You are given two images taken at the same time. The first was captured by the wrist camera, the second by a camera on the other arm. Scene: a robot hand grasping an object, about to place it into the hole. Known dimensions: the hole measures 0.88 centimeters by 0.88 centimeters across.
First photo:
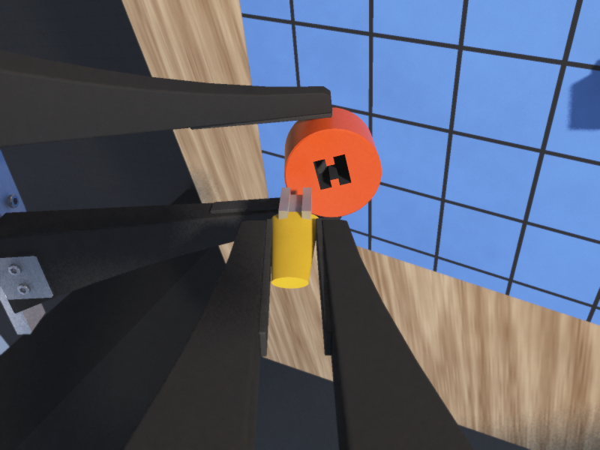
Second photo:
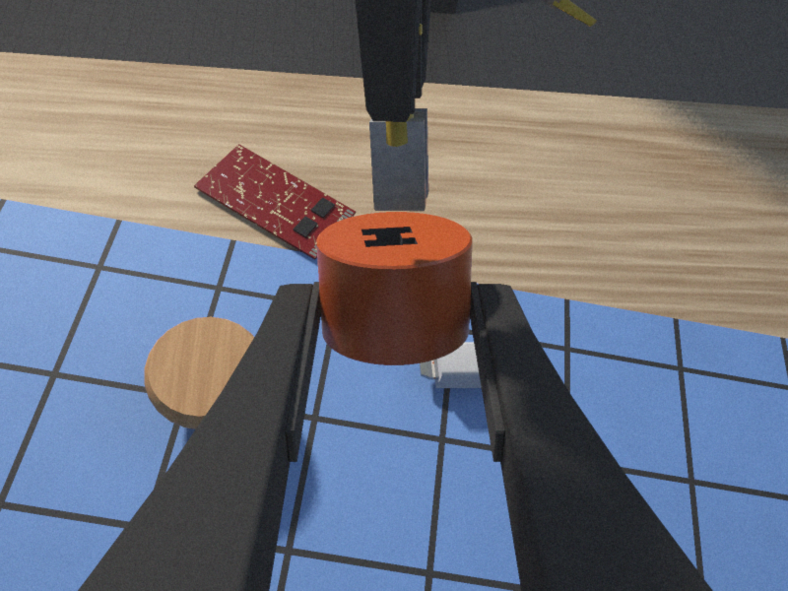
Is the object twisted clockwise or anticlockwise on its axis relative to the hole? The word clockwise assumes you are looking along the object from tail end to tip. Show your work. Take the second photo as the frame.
Across its tip, its midline runs from (377, 202) to (427, 202)
Matched to the hole, that would run from (377, 204) to (426, 200)
So it's rolled about 14° clockwise
Final answer: clockwise
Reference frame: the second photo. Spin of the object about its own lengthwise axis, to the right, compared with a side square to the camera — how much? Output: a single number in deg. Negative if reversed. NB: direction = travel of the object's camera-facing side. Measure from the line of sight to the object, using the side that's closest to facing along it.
-7
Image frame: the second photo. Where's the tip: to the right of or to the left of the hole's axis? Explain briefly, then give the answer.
Tip at (402, 202), hole at (388, 236)
Gap along the axis ≈ 9.5 mm
Pushed straight in, it lands at (402, 259)
Its miss has a component of 13.7 px to the right
Scale that way ≈ 5.99 px/mm
Offset = 13.7 / 5.99 = 2.3 mm
Final answer: right
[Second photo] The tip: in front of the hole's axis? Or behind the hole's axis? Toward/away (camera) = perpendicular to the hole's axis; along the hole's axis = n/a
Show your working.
The second photo: tip at (402, 202), hole at (388, 236)
The first photo: tip at (296, 200), hole at (332, 172)
Let g be the gap along the axis, d the offset away from the second photo's camera, and s the offset to the right in the second photo
s ≈ 2.3 mm
In the second photo it looks 5.3 mm out along the axis: 0.94 g + 0.35 d = 5.3
In the first photo it looks -10.4 mm across the axis (right is positive): 1.0 d - 0.05 s = -10.4
Solving: g = 9.5 mm, d = -10.3 mm
Final answer: in front
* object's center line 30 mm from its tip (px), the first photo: (291, 262)
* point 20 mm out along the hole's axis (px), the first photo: (337, 206)
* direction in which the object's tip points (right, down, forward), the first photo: [0.03, -0.48, 0.87]
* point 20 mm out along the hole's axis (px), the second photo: (386, 120)
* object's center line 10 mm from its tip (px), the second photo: (399, 138)
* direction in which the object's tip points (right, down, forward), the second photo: [0.04, 0.88, 0.47]
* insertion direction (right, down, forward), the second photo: [0.01, 0.90, 0.43]
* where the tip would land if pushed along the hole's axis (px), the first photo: (296, 184)
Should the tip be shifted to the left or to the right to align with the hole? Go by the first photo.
right
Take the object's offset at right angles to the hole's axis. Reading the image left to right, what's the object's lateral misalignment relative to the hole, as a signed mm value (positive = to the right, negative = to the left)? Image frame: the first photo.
-10.2 mm
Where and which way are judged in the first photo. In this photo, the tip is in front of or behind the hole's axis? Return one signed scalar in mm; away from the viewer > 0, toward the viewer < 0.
2.6
